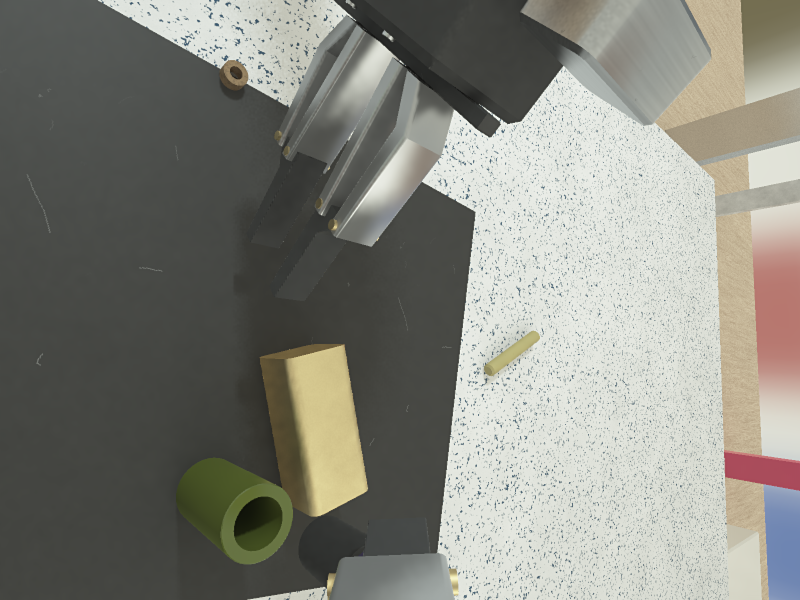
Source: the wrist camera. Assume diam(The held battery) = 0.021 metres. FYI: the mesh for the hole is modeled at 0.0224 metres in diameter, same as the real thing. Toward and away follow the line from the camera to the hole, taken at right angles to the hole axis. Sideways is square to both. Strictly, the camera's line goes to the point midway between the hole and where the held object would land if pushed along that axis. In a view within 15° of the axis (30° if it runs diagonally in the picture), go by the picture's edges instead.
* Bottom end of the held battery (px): (324, 544)
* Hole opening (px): (259, 523)
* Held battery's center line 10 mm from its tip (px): (334, 551)
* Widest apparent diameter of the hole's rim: 59 px
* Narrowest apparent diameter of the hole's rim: 44 px
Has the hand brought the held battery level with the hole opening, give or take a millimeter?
No
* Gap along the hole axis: 37 mm
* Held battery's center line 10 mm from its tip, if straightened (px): (338, 552)
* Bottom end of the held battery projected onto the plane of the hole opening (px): (280, 517)
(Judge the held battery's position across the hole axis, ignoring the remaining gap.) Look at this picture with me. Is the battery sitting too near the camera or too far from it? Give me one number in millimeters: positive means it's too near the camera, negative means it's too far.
-8 mm
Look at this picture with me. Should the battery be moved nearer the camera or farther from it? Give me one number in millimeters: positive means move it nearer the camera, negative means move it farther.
+8 mm
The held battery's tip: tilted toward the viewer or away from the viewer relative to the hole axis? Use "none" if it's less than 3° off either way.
Away
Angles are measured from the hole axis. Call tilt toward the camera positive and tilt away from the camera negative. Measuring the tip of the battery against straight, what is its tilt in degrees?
-10°
